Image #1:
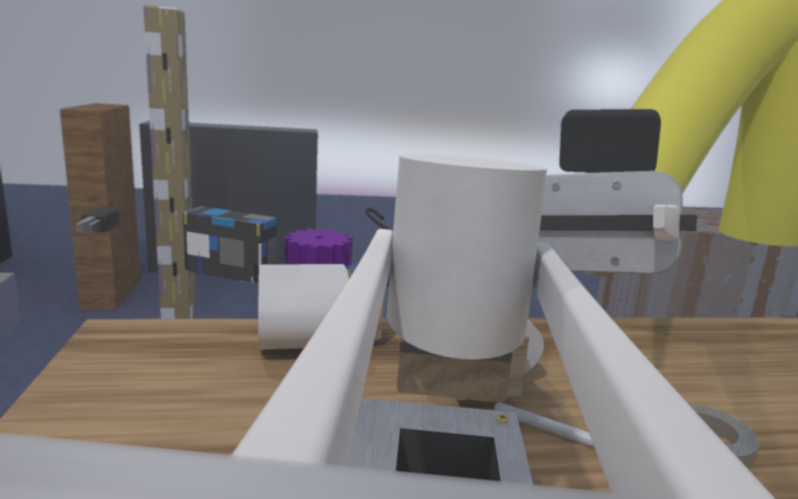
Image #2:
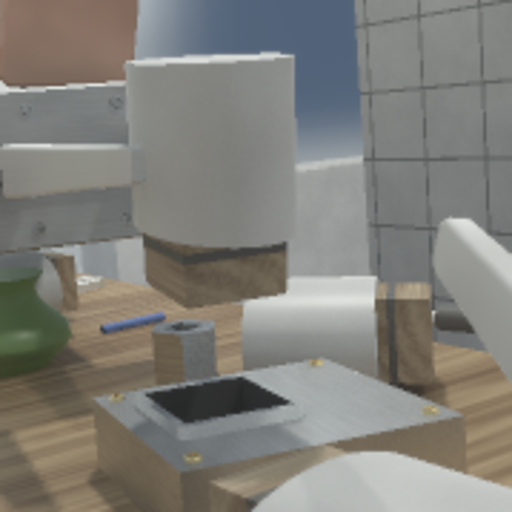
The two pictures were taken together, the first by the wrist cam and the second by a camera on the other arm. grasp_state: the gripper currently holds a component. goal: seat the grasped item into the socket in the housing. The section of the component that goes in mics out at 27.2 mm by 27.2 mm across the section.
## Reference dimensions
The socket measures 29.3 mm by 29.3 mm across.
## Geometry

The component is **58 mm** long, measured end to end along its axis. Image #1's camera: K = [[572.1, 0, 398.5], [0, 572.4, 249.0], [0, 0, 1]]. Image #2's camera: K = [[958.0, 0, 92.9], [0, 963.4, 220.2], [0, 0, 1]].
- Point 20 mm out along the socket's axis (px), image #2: (209, 321)
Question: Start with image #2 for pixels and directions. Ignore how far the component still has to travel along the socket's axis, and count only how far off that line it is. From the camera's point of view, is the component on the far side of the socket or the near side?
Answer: The far side
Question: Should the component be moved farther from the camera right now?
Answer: No
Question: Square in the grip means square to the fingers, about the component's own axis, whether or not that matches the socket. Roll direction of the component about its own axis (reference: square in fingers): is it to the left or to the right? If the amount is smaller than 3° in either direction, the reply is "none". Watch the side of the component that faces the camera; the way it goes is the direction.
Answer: none
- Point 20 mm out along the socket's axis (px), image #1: (454, 401)
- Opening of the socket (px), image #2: (215, 398)
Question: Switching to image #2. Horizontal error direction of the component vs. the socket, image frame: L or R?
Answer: R
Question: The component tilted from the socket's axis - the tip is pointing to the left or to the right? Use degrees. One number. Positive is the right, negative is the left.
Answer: -2
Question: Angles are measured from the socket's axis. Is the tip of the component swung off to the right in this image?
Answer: No.
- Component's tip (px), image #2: (214, 289)
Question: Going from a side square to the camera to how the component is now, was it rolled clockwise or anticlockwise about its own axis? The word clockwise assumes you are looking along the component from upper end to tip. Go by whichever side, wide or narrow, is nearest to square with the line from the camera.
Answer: Anticlockwise
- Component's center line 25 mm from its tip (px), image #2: (210, 192)
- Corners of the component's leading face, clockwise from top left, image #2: (148, 284), (237, 272), (284, 294), (187, 309)
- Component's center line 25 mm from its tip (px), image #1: (458, 287)
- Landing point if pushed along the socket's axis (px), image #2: (222, 396)
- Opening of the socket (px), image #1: (447, 462)
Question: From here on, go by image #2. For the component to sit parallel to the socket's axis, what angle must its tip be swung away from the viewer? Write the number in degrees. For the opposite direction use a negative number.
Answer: -5
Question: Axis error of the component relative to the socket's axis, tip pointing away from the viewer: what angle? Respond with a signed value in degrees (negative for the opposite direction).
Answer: +5
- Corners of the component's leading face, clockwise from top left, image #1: (404, 353), (492, 362), (502, 402), (399, 392)
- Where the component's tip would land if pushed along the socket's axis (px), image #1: (440, 463)
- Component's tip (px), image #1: (449, 376)
